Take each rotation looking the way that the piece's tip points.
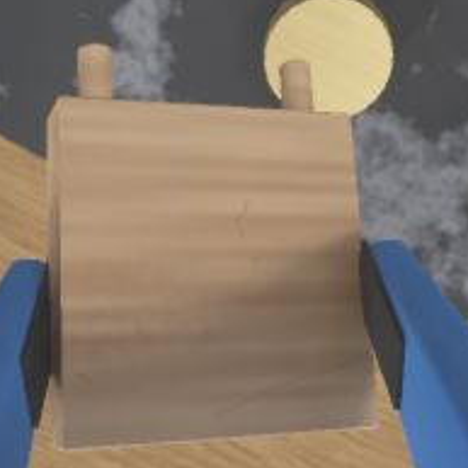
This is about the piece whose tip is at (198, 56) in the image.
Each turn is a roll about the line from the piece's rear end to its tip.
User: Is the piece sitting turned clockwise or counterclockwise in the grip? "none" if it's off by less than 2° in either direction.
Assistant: Clockwise
